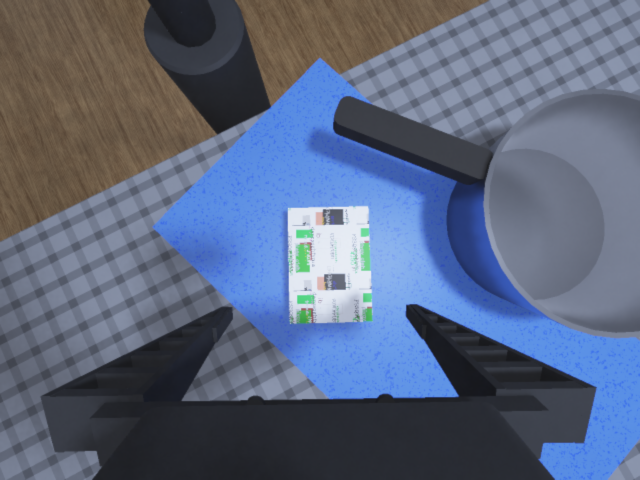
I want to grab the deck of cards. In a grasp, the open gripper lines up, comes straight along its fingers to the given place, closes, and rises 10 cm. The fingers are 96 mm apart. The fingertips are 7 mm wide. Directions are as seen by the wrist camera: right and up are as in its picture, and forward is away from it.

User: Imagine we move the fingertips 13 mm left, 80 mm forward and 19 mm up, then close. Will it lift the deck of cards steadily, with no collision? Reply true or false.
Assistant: false

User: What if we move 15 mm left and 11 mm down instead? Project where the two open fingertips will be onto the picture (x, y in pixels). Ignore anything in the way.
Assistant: (206, 333) and (379, 330)

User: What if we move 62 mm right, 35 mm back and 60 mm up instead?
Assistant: (352, 191) and (582, 188)

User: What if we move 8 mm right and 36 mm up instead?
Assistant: (247, 248) and (419, 246)

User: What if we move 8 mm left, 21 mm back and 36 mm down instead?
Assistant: (200, 402) and (404, 398)

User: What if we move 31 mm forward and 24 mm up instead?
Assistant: (248, 263) and (389, 262)

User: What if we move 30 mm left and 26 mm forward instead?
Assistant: (200, 301) and (346, 299)

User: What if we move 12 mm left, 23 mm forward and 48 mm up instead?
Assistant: (226, 228) and (374, 226)

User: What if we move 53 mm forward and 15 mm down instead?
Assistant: (257, 311) and (381, 310)
